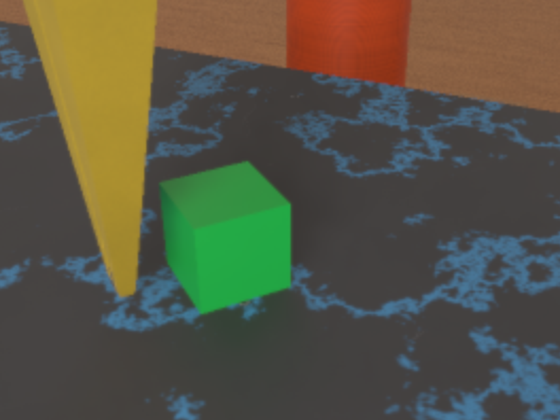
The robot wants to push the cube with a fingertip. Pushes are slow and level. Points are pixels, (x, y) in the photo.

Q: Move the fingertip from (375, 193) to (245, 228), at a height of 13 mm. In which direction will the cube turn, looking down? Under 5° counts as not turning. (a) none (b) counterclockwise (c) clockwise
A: a

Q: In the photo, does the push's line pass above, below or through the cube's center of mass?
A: Through it

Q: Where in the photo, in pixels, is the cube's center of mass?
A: (225, 235)

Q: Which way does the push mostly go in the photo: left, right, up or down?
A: left
